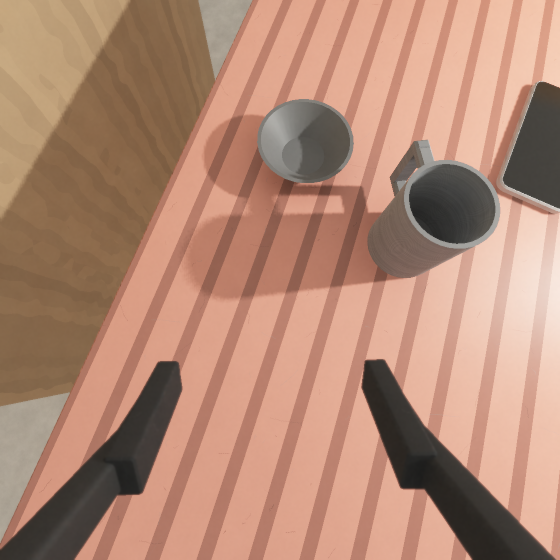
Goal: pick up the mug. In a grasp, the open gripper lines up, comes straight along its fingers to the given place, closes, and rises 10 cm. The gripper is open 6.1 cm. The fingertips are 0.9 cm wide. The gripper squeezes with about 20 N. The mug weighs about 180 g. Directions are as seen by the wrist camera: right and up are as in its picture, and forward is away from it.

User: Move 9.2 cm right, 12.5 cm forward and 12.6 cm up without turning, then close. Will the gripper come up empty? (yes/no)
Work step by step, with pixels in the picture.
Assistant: Open fingertips: [360, 152] and [441, 153]
Their height above the table: 8.1 cm
Way in: a finger hits the mug at [447, 161].
Answer: yes
